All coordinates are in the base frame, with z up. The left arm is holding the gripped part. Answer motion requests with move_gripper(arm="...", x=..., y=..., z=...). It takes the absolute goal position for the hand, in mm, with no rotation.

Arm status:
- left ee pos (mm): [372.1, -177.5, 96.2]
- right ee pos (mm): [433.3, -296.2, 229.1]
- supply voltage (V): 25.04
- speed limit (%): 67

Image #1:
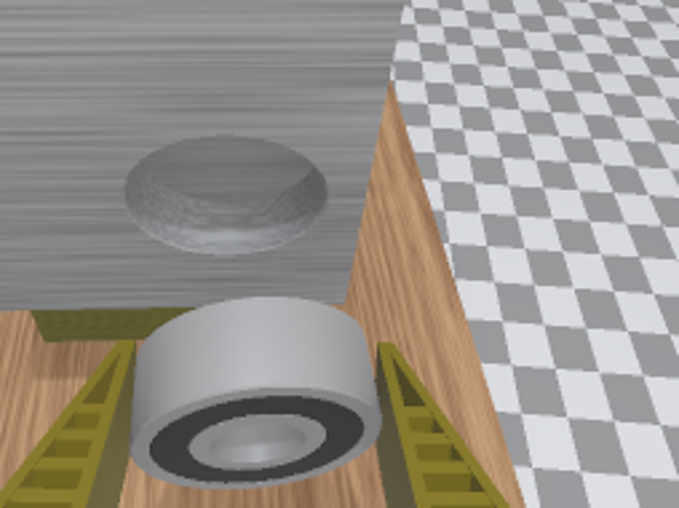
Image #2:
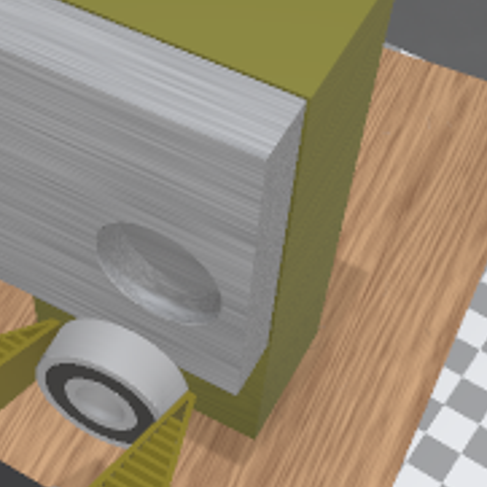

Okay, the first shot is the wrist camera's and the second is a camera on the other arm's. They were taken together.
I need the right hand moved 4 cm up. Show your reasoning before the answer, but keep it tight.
Now at [433.3, -296.2, 229.1]
Move by [0.0, 0.0, 40.0]
x: 433.3 + 0.0 = 433.3
y: -296.2 + 0.0 = -296.2
z: 229.1 + 40.0 = 269.1
=> move_gripper(arm="right", x=433.3, y=-296.2, z=269.1)
